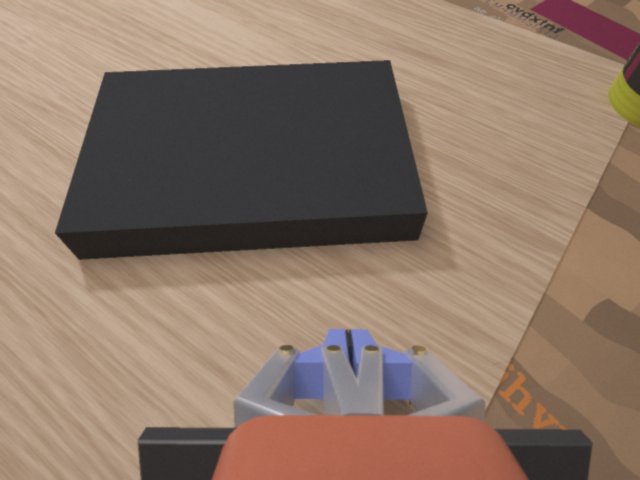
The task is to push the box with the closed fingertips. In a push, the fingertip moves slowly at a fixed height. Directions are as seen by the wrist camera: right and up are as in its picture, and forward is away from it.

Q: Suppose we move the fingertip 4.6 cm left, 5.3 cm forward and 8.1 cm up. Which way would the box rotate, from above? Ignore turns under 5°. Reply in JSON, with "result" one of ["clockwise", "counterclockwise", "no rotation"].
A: {"result": "no rotation"}
